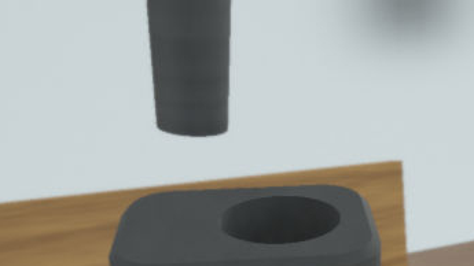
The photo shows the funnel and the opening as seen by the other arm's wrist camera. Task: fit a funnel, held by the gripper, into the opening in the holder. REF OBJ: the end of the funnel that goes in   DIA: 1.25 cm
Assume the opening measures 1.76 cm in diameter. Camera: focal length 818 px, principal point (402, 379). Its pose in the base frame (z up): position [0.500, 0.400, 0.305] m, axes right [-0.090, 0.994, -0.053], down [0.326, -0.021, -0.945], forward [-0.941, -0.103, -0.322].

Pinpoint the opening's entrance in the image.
(280, 218)
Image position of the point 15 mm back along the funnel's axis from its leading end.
(189, 13)
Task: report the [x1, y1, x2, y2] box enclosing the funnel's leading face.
[156, 118, 228, 136]
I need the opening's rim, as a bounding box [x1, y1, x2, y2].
[218, 195, 340, 244]
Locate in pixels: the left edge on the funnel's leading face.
(156, 125)
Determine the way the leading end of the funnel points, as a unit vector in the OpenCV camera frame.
[-0.10, 0.85, 0.51]
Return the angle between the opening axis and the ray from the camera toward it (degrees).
67°
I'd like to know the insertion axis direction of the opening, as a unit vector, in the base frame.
[-0.26, -0.09, -0.96]
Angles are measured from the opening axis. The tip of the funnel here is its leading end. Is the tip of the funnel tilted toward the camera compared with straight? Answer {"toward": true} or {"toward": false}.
{"toward": true}
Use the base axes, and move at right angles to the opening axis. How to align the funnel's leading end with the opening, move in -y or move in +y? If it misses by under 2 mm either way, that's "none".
+y
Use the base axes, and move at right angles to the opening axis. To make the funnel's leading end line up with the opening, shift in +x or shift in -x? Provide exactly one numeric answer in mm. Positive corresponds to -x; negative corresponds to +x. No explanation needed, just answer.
-4
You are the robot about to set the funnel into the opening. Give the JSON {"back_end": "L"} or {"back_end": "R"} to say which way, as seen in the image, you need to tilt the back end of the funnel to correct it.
{"back_end": "L"}
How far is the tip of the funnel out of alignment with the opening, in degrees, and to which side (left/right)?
6 degrees, left
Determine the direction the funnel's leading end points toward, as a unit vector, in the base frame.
[-0.20, -0.17, -0.97]
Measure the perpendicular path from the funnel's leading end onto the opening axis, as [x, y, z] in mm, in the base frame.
[4.4, 12.7, -2.4]
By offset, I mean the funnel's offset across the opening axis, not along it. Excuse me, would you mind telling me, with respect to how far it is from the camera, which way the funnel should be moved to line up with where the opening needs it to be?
Nearer the camera
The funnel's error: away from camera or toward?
Away from the camera.
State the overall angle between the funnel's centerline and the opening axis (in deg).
6°
